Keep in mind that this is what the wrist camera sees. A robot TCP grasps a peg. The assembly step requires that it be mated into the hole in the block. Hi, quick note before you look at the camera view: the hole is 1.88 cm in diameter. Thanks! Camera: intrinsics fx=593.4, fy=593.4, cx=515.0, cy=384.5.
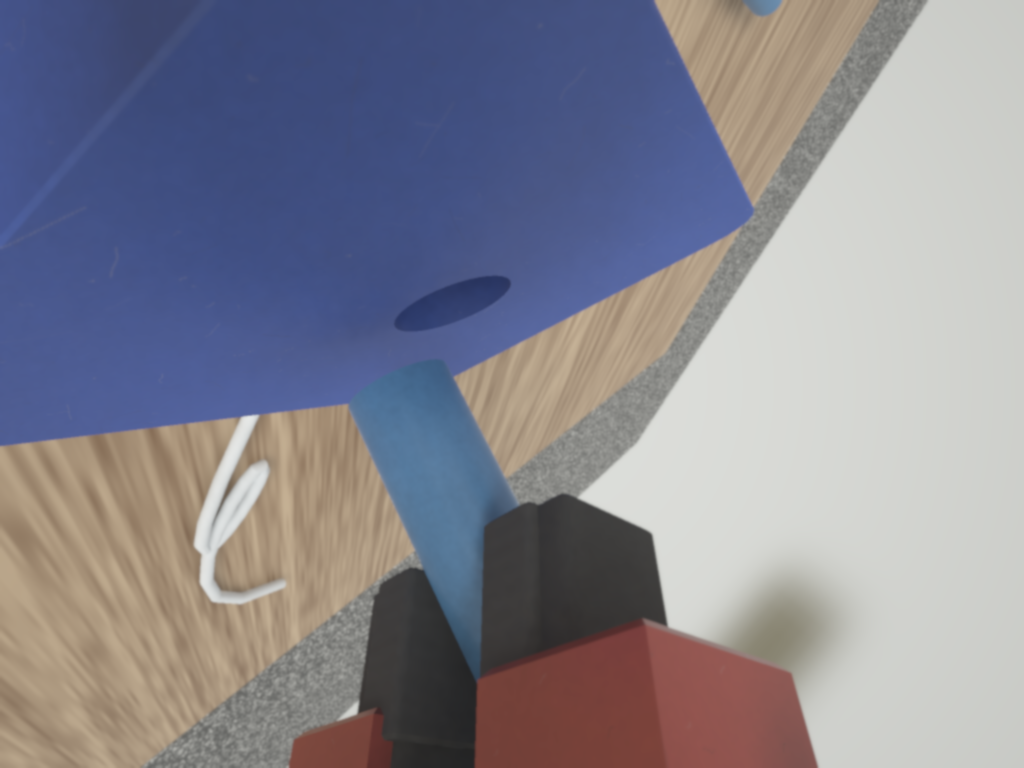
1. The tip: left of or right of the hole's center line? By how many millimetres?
Left, 12.1 mm

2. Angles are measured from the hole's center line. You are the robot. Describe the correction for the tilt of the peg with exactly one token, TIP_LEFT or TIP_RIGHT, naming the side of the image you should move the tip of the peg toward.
TIP_RIGHT

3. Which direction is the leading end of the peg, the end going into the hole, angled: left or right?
left

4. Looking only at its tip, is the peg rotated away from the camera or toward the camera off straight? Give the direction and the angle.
Away from the camera, 5°

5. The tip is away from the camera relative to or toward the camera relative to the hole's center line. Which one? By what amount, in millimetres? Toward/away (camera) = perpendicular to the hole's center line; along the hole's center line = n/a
Away, 2.1 mm

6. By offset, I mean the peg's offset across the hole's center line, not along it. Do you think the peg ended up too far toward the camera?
No
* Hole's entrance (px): (453, 305)
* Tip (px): (398, 386)
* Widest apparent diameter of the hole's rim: 124 px
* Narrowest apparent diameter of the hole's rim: 36 px
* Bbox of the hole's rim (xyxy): [394, 275, 510, 331]
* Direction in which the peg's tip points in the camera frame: [-0.46, -0.86, 0.20]
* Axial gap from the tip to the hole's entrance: 8.4 mm
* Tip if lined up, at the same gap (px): (473, 356)
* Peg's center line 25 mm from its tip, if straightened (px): (457, 544)
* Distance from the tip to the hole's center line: 12.3 mm
